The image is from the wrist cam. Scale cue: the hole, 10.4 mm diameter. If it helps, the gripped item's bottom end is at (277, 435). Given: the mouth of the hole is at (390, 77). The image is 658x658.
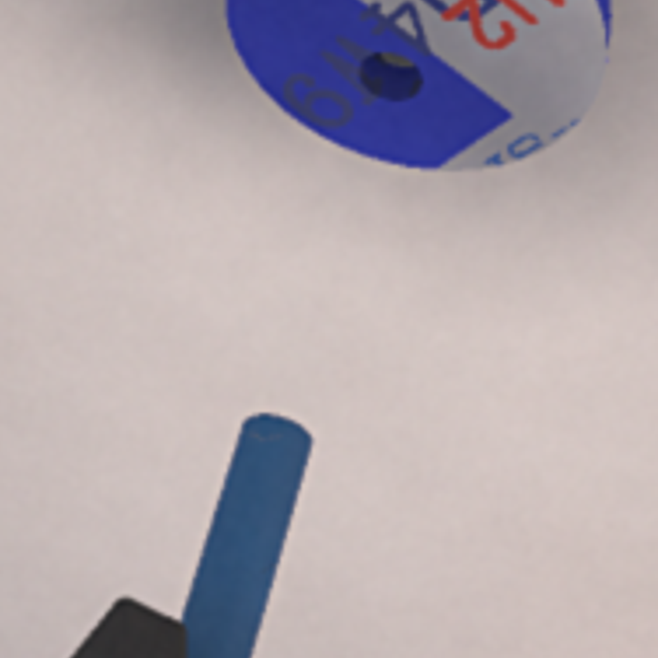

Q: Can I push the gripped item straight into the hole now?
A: Yes. It's lined up and straight, so slide it straight in.
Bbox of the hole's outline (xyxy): [357, 52, 422, 101]
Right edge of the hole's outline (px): (421, 86)
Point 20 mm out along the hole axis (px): (364, 160)
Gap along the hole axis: 71.2 mm
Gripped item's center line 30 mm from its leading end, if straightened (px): (213, 644)
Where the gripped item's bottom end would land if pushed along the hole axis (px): (388, 75)
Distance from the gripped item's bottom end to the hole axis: 0.5 mm
